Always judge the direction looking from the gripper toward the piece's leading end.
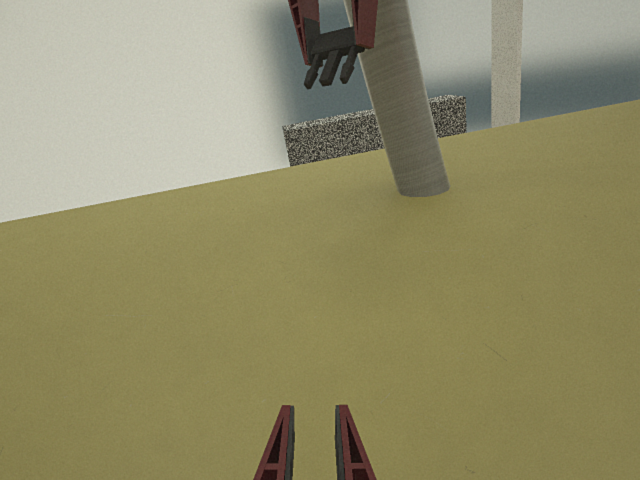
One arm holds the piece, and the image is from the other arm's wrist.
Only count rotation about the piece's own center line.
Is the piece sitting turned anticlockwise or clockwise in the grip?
Anticlockwise
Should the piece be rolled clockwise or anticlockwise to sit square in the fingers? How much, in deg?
9° clockwise
